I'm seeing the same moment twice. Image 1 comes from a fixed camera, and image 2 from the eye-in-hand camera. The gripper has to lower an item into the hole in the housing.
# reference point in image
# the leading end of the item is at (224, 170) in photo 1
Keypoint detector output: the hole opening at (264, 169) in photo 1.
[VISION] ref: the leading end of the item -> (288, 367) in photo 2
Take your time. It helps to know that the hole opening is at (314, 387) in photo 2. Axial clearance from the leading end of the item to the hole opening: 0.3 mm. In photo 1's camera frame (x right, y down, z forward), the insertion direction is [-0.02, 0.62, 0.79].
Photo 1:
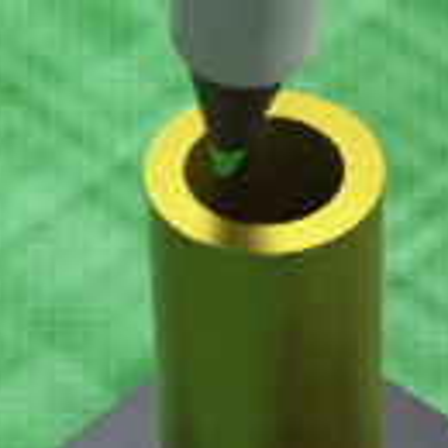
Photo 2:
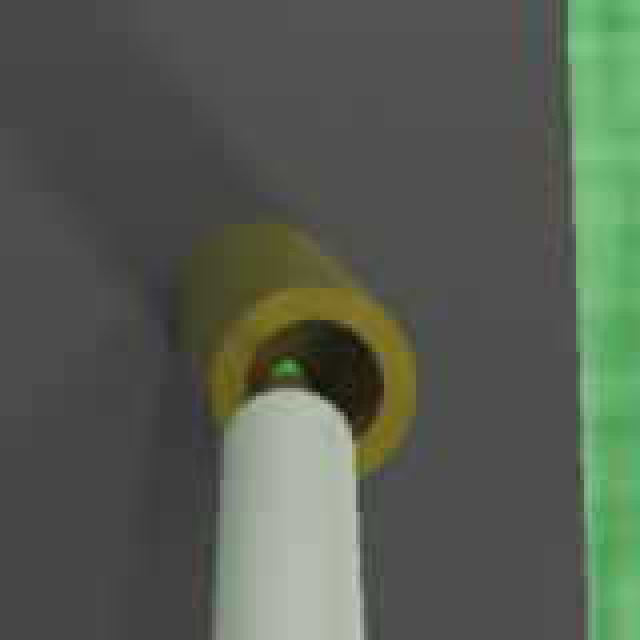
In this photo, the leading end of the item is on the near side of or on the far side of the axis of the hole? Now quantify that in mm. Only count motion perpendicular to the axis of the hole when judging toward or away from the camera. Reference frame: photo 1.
0.3 mm to the near side
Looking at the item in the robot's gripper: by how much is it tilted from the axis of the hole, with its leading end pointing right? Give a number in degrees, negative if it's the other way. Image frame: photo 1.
-5
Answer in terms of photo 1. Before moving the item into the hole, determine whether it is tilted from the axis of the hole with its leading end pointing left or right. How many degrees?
5° left
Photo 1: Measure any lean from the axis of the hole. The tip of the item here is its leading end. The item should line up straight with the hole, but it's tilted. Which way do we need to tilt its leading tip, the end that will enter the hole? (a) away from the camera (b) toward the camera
b
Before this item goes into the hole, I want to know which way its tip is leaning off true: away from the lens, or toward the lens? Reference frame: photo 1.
Away from the lens
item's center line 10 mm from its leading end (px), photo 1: (233, 95)
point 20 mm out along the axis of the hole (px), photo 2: (338, 424)
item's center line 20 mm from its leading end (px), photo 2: (288, 455)
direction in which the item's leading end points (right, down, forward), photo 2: [0.00, -0.40, 0.92]
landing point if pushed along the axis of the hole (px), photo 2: (287, 367)
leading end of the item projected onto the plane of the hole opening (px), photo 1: (224, 173)
